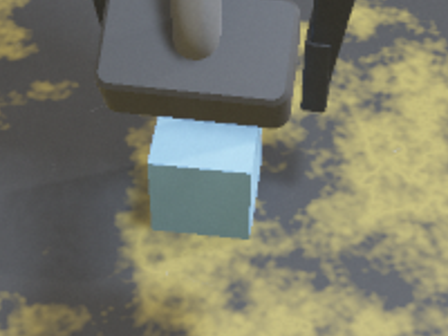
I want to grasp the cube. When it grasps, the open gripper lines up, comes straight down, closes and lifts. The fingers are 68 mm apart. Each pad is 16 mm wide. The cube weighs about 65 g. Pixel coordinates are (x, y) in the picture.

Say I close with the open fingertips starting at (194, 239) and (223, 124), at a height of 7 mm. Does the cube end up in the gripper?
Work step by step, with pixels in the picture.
Way in: clear.
The fingers overlap it by 35 mm from their tips.
Width at the pads: 41 mm
Once gripped, the pads press on it head-on.
Weight: about 65 g
Center of mass: (206, 165), 1 mm horizontally from the middle of where it's gripped
The pads can hold that.
Answer: Yes
